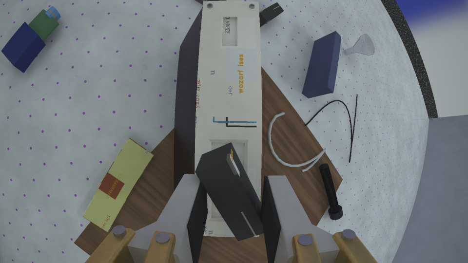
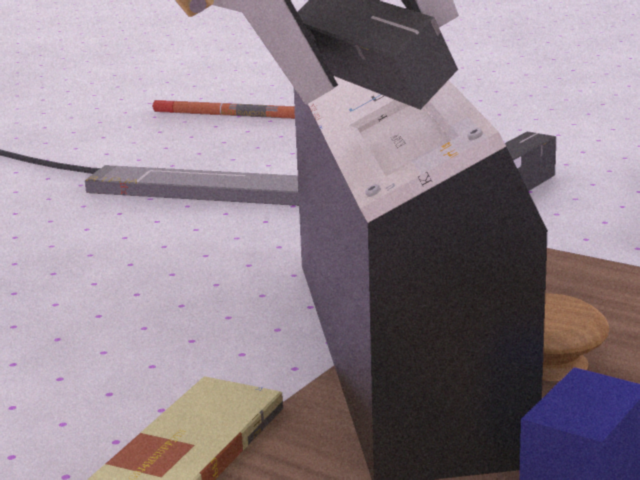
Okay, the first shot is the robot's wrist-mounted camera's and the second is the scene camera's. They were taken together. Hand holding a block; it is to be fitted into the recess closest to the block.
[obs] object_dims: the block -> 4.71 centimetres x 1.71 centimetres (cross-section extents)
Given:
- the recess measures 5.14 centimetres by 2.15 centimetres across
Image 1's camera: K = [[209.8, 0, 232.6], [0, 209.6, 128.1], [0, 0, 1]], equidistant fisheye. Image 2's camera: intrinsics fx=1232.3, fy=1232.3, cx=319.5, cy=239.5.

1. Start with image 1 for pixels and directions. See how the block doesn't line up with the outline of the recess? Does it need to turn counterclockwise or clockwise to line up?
clockwise
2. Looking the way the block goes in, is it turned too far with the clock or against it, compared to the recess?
Against it
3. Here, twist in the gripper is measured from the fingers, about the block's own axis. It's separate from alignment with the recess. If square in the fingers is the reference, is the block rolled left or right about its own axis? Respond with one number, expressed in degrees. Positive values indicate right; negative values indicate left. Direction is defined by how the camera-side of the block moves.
-25
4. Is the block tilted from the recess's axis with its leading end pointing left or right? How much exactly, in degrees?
1° right
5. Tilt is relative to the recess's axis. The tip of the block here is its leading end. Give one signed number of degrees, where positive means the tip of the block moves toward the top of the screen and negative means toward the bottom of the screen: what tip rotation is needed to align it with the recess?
-20
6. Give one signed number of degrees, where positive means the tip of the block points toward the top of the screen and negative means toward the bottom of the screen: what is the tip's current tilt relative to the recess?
20
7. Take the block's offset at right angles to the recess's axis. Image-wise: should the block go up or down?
Down
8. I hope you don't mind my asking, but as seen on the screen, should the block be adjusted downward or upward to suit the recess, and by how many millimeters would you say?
Downward, 3 mm
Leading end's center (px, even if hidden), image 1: (234, 183)
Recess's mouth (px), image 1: (227, 182)
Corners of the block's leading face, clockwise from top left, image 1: (203, 154), (230, 143), (262, 208), (238, 216)
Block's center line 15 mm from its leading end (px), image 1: (234, 198)
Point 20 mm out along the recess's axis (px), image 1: (226, 188)
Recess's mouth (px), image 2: (399, 130)
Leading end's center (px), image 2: (385, 70)
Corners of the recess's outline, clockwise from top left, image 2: (354, 124), (413, 91), (451, 137), (384, 174)
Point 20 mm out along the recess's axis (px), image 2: (370, 74)
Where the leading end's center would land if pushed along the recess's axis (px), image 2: (411, 120)
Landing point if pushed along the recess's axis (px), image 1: (234, 178)
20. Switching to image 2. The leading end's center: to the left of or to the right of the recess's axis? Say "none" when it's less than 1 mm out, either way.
Right
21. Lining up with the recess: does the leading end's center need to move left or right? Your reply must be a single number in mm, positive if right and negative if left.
-4
